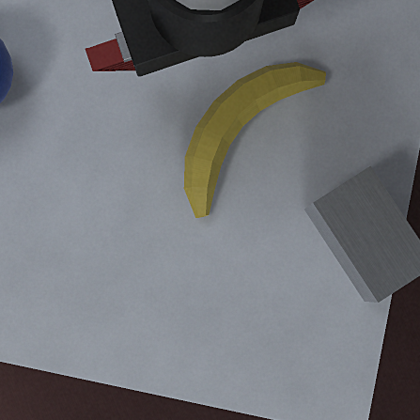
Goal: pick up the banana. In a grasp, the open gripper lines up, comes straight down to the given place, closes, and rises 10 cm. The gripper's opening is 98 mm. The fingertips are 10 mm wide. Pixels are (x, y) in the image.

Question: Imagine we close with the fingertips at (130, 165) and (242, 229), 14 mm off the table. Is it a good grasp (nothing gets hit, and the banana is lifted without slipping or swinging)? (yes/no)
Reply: no
